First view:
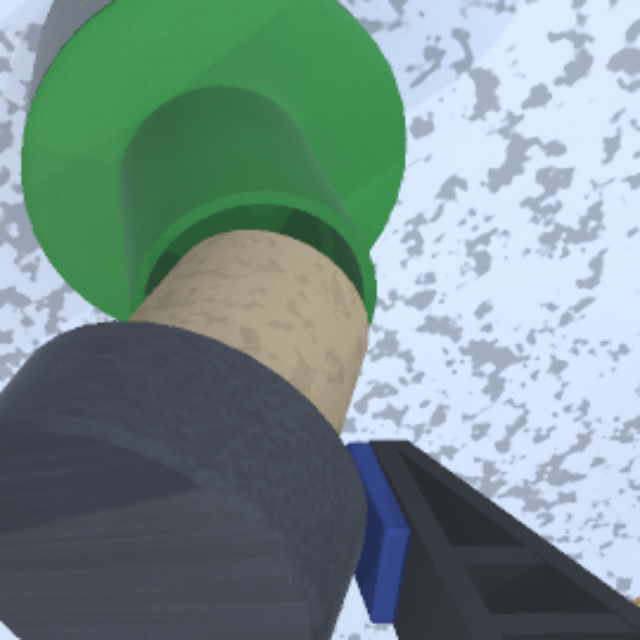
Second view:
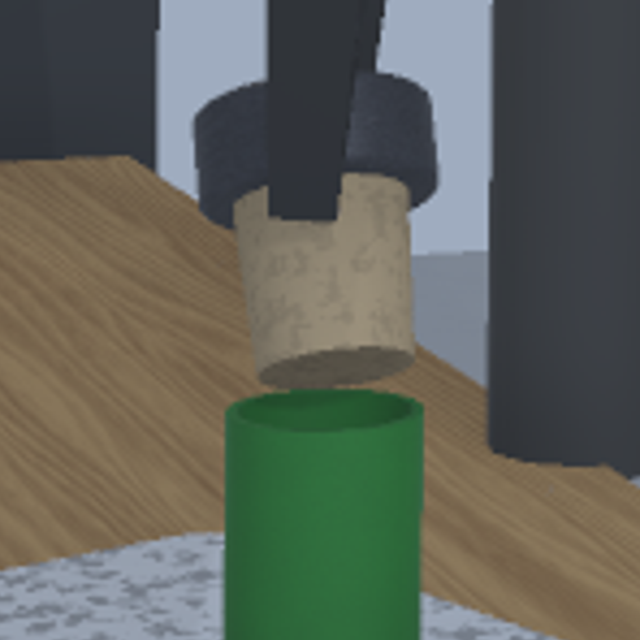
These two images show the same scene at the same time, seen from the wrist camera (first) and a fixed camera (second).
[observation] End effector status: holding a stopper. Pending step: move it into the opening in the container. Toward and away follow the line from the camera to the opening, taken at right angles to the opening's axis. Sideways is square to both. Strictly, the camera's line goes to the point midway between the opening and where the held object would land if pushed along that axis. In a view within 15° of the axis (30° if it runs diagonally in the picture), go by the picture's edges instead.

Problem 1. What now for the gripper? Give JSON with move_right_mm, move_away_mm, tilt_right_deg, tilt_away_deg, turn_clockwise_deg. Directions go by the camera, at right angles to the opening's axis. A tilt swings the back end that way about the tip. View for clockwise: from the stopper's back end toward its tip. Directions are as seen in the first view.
{"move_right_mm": -0.9, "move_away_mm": 1.5, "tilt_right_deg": 27, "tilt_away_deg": 1, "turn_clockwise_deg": 0}
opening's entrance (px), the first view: (252,306)
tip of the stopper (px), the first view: (264,320)
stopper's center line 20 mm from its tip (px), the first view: (207,421)
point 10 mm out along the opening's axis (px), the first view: (264,345)
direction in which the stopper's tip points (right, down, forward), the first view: [0.44, -0.60, 0.67]
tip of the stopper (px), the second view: (336,368)
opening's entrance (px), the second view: (325,409)
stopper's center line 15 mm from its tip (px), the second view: (328,280)
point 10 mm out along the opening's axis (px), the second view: (326,349)
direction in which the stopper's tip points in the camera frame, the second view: [0.16, 0.91, -0.37]
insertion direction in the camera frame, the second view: [-0.02, 1.00, 0.05]
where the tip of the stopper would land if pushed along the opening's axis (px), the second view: (335,410)
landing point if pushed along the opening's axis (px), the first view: (256,295)
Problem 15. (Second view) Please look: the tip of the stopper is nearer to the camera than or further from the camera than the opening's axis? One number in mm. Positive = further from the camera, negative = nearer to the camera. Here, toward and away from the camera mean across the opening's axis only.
-0.5
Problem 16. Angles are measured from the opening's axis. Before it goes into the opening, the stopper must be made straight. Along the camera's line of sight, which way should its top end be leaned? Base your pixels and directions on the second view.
Toward the camera
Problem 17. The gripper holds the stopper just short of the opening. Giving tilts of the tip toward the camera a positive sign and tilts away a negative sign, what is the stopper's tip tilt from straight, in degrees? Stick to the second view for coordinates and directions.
+27°
